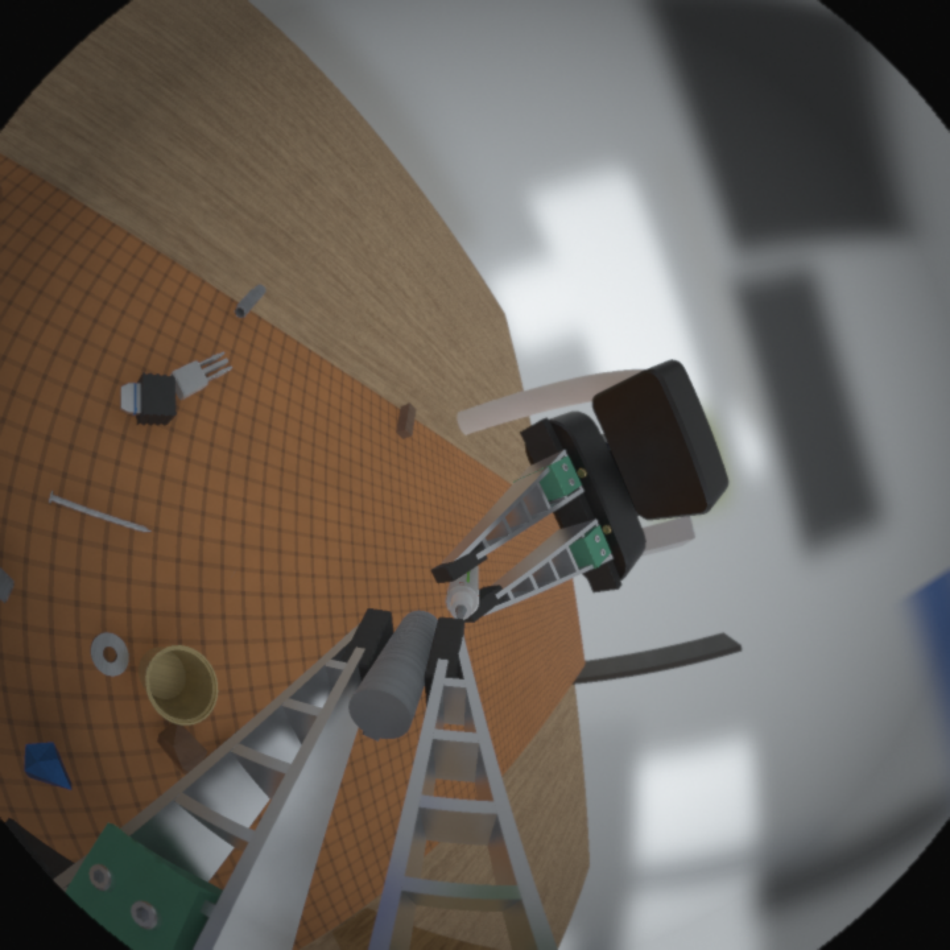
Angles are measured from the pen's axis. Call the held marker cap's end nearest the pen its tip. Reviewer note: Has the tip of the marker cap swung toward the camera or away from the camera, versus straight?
The tip has swung 2° toward the camera.

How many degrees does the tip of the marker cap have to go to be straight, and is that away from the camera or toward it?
2°, away from the camera

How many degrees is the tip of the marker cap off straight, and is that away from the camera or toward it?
2°, toward the camera

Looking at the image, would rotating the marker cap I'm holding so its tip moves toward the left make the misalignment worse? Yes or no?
No

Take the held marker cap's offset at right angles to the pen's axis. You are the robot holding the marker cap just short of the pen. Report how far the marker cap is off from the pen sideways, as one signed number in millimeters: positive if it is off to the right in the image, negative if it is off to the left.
-10.0 mm
